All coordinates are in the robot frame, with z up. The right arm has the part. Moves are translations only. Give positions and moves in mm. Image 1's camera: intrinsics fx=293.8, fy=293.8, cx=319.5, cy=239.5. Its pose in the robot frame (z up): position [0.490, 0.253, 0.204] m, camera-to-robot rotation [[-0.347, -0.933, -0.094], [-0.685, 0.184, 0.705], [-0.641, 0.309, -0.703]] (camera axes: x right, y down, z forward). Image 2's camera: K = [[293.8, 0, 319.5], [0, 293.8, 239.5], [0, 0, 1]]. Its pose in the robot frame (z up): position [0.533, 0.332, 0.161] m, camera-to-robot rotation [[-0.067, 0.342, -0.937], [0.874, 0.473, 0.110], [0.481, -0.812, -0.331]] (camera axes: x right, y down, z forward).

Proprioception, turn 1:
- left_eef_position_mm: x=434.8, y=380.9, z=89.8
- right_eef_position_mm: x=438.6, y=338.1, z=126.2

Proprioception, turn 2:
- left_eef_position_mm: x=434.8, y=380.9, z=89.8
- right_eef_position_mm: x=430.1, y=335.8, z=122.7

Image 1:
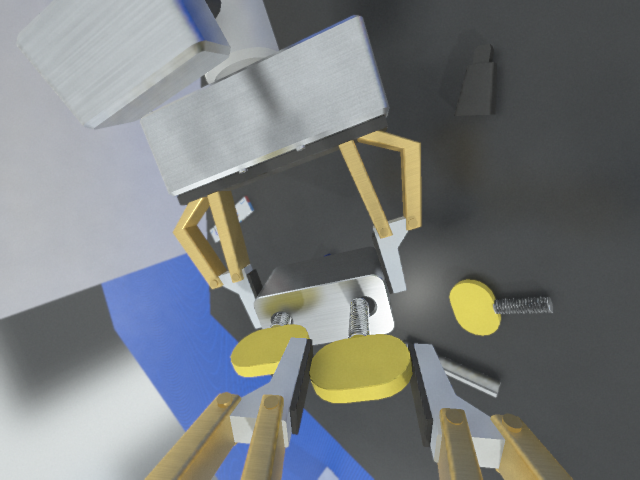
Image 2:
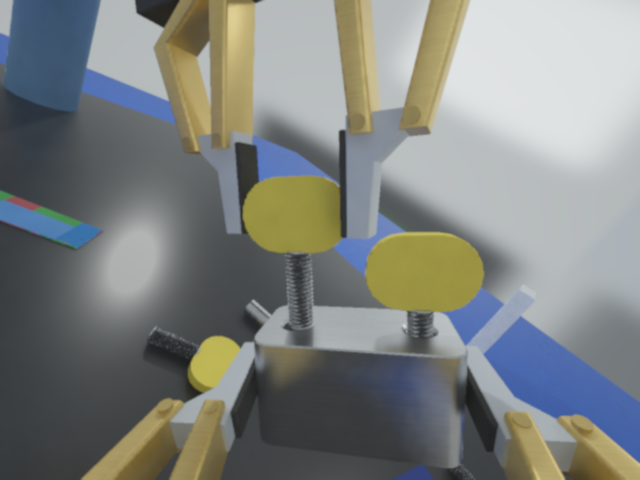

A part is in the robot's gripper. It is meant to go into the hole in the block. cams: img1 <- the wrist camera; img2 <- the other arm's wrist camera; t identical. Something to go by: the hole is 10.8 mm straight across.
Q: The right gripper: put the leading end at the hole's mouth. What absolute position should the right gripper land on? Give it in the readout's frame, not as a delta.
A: x=428.4, y=334.3, z=120.9
